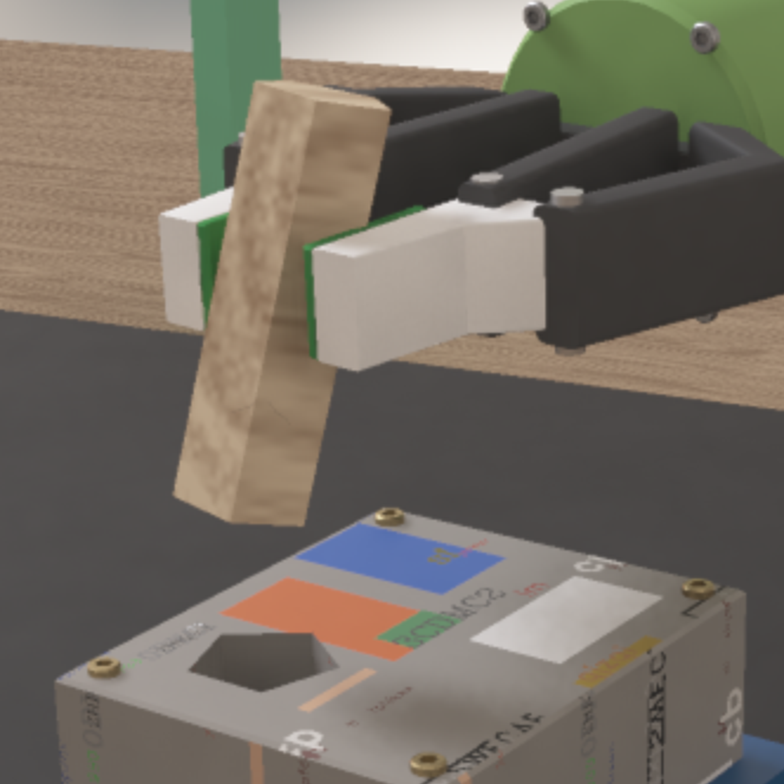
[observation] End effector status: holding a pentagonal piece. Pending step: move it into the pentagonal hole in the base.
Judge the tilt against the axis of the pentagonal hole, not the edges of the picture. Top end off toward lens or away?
away
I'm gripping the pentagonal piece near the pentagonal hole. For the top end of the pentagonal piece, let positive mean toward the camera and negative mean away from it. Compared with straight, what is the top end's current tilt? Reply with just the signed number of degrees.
-5
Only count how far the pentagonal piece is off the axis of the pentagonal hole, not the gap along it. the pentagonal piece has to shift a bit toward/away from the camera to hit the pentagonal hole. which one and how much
away, 1.8 mm
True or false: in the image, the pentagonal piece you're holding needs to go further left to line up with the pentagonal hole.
False
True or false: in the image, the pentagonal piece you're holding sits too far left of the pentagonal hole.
True
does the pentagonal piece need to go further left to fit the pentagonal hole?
no
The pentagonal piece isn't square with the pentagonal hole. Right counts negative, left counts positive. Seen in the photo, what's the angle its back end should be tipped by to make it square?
14°
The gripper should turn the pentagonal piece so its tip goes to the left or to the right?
So the tip goes to the right.
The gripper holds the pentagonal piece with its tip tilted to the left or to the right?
The tip is tilted to the left.
